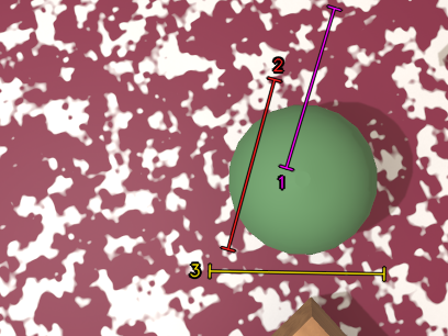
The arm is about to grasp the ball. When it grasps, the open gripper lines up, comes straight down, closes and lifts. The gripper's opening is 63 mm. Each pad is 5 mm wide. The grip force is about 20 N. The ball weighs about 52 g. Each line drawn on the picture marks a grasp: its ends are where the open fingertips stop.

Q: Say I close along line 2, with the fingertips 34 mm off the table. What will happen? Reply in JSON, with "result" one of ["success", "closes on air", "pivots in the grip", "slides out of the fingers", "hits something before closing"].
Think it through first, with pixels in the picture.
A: Open fingertips: (228, 249) and (274, 79)
Way in: clear.
The fingers overlap it by 15 mm from their tips.
They meet a corner or a slope.
That's too steep for friction to hold.
Answer: {"result": "slides out of the fingers"}
